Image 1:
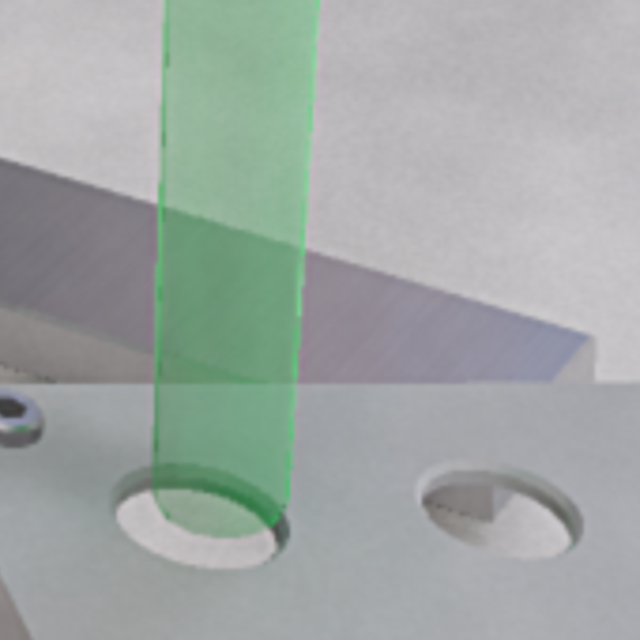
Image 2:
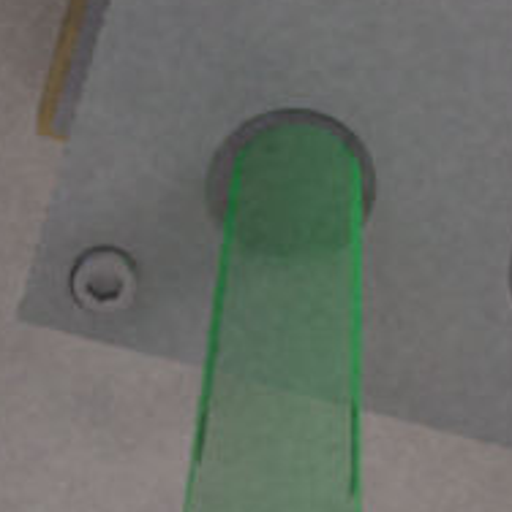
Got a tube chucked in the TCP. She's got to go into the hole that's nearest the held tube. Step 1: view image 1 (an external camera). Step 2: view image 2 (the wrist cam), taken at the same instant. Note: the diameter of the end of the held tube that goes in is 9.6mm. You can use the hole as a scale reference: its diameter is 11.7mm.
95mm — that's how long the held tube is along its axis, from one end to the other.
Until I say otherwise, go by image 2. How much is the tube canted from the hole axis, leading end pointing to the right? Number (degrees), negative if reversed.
6.5
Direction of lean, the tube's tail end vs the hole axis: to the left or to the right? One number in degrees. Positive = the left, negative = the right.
6.5
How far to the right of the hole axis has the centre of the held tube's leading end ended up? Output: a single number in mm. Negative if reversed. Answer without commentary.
0.6
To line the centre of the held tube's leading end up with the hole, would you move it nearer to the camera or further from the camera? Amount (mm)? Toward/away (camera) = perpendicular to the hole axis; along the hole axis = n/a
further, 1.3 mm
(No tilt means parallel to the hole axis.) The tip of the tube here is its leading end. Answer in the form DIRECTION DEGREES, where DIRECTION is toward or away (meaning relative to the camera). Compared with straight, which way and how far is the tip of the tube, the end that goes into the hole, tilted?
toward 4.7
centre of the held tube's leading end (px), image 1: [220, 505]
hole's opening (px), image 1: [200, 515]
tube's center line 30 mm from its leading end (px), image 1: [237, 85]
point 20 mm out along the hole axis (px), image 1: [252, 254]
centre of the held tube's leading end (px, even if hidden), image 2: [296, 176]
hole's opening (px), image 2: [290, 189]
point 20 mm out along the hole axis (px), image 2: [310, 306]
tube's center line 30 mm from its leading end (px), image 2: [279, 409]
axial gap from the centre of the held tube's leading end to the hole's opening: 0.8 mm
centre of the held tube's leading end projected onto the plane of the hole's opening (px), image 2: [295, 172]
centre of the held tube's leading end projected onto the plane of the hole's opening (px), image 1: [218, 514]
